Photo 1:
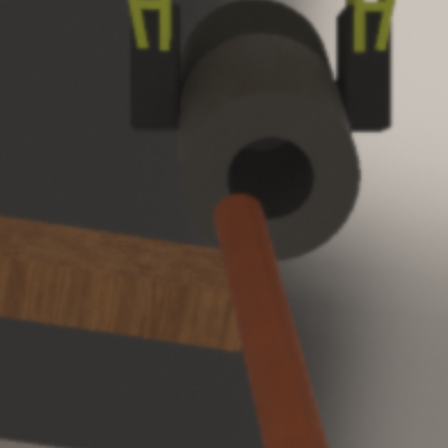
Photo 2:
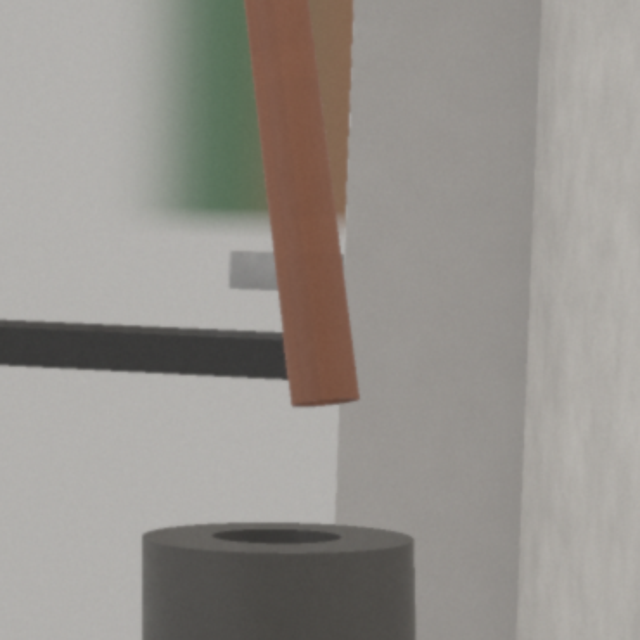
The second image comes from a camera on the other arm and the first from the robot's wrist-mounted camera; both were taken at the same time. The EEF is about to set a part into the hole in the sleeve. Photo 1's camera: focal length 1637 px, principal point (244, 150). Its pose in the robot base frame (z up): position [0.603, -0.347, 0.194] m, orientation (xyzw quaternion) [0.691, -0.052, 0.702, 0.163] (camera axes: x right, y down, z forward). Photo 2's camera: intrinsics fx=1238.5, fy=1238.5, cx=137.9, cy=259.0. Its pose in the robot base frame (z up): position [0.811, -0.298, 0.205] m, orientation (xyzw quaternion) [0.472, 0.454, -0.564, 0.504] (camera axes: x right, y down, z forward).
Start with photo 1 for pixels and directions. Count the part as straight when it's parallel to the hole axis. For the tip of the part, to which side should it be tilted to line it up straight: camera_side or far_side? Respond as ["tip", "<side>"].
["tip", "far_side"]
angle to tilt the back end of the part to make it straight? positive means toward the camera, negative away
+7°
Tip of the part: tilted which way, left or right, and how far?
4° to the left
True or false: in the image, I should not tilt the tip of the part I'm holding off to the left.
True
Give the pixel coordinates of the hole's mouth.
(270, 178)
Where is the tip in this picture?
(238, 215)
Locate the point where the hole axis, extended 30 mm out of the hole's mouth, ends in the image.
(283, 261)
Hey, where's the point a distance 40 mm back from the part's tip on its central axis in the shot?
(279, 380)
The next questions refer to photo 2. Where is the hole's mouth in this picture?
(276, 536)
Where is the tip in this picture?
(325, 402)
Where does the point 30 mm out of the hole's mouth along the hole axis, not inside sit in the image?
(272, 230)
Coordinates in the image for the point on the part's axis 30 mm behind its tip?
(290, 116)
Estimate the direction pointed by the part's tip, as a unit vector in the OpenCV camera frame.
[0.09, 0.97, -0.22]
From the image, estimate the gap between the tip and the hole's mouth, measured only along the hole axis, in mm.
12.9 mm
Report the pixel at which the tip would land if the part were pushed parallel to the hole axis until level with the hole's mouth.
(327, 535)
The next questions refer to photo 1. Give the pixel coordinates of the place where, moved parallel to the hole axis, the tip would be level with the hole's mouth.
(235, 182)
